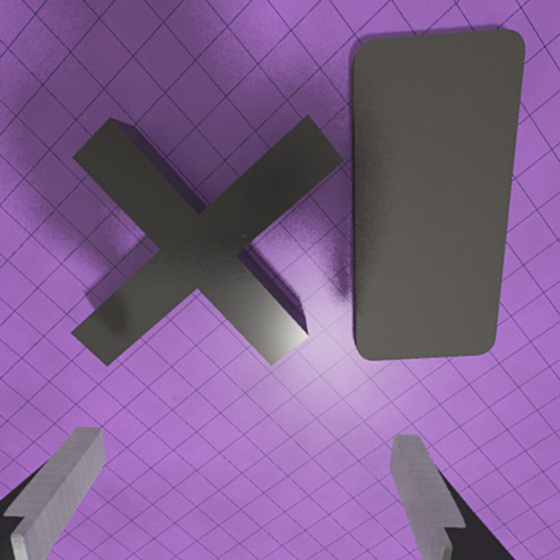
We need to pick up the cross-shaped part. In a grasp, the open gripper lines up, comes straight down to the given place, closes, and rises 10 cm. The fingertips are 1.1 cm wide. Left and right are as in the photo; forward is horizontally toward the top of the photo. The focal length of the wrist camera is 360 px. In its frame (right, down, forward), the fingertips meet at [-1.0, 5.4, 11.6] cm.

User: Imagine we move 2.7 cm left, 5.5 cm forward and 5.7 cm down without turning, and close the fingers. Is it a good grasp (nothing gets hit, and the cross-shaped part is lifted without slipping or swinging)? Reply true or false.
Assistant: true
